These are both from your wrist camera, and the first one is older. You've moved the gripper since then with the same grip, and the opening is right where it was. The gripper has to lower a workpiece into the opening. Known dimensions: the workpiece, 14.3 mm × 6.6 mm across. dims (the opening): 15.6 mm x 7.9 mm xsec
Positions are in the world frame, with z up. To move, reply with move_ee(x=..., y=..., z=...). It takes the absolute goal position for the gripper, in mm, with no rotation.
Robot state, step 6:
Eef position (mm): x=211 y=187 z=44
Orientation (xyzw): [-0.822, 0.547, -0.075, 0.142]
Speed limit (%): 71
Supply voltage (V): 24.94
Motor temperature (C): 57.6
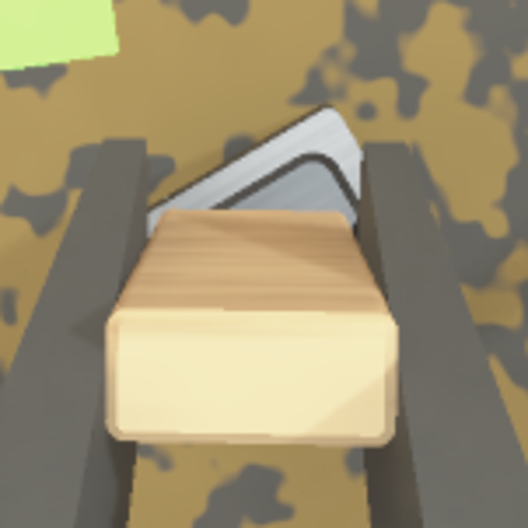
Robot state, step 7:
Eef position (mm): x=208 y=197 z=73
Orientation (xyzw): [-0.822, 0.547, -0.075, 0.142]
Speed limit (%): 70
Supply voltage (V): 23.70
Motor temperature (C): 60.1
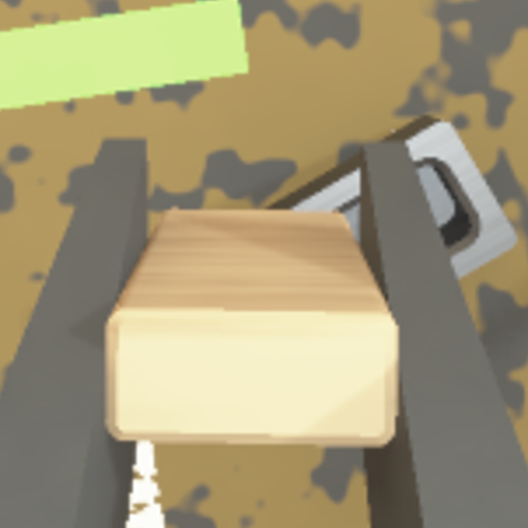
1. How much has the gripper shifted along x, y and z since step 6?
x=-3 y=10 z=29
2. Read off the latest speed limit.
70%
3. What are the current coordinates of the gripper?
x=208 y=197 z=73
